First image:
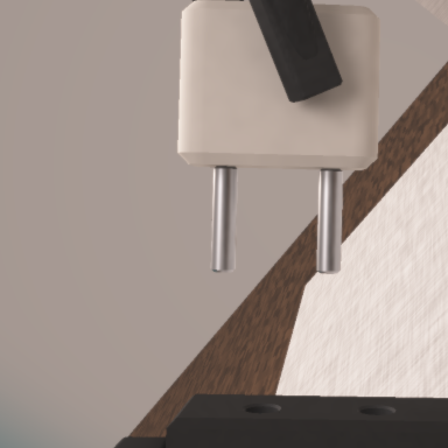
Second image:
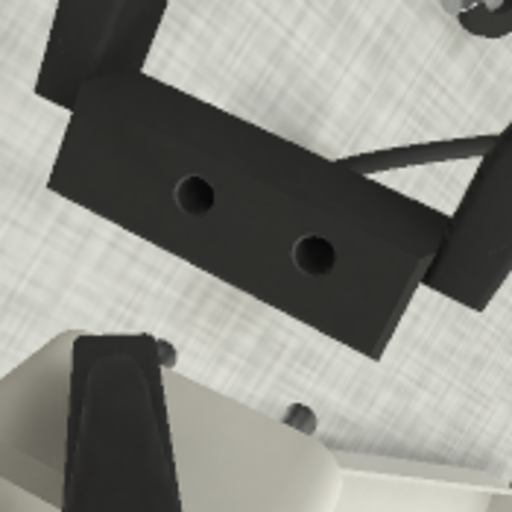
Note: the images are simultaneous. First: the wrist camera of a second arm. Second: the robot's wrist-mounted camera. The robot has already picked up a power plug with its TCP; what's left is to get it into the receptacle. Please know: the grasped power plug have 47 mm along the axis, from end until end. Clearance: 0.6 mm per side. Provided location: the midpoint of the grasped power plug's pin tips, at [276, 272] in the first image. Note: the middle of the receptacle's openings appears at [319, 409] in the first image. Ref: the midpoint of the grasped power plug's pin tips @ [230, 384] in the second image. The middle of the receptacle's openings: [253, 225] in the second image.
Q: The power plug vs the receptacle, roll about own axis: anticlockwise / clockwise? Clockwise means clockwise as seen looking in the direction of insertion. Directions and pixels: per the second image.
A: anticlockwise
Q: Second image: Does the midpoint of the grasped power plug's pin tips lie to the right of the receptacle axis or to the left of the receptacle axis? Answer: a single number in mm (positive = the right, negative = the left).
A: 3.8
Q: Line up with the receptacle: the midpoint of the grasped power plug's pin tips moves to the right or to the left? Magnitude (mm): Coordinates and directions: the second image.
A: 3.8 mm left
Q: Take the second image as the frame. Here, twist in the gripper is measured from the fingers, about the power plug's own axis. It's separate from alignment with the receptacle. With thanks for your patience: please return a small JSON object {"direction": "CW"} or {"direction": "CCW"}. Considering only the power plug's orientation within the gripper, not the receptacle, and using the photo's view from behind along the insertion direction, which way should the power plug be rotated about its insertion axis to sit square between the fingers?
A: {"direction": "CCW"}
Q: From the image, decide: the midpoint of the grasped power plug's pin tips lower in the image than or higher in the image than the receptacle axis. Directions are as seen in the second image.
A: lower
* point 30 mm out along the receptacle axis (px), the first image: [322, 227]
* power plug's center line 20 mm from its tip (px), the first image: [278, 161]
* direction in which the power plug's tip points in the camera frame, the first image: [-0.02, 1.00, -0.03]
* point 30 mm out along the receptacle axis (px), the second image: [181, 289]
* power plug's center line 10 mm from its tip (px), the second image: [204, 418]
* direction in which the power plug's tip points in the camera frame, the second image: [0.45, -0.23, 0.86]
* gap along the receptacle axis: 21.2 mm
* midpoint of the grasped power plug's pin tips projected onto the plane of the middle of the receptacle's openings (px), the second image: [274, 328]
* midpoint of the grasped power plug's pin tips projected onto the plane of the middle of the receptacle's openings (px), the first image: [273, 390]
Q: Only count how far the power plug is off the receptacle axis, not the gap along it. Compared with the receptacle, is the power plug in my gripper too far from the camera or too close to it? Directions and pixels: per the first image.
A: It's too far from the camera.
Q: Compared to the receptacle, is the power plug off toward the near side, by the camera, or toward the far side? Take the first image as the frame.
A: Toward the far side, 13.3 mm.
